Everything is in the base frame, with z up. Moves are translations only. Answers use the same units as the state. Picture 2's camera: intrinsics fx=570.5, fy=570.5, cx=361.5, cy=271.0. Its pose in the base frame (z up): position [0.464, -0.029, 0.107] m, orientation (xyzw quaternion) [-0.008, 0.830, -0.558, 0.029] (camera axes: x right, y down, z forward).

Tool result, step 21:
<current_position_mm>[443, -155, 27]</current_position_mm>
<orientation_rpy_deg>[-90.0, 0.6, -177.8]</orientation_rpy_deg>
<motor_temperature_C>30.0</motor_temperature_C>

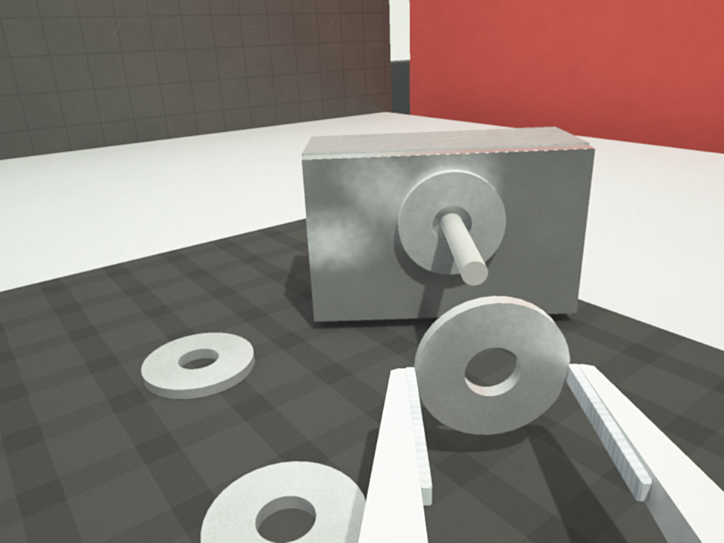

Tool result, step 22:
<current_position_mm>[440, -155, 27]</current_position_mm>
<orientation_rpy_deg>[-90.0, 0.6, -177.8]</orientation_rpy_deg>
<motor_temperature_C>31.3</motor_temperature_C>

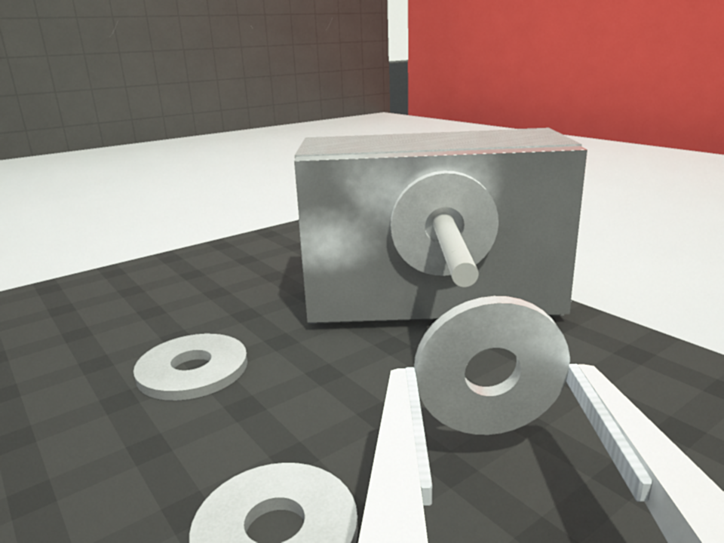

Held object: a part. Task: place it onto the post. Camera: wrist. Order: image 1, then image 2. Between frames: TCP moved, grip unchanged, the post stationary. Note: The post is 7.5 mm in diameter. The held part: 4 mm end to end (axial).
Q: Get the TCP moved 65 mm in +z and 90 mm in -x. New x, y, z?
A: [350, -155, 92]
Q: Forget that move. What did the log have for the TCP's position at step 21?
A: [443, -155, 27]
